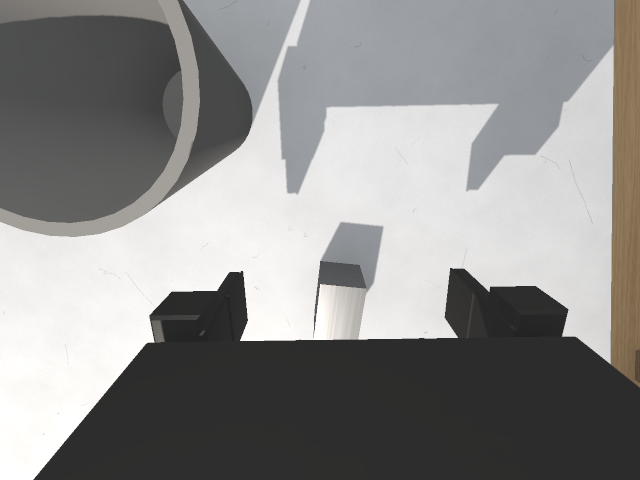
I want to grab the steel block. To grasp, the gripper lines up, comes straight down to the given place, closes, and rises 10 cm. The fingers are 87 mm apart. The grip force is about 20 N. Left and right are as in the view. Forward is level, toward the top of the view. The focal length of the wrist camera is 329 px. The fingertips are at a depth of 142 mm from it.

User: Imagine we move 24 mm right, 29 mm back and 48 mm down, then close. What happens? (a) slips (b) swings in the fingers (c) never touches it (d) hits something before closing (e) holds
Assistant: e

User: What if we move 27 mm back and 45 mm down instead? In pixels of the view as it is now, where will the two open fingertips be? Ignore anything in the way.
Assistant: (265, 301) and (413, 299)

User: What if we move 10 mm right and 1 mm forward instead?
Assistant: (268, 293) and (471, 290)

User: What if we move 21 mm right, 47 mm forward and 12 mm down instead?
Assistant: (294, 184) and (499, 180)

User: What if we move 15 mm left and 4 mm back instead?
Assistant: (213, 304) and (412, 301)
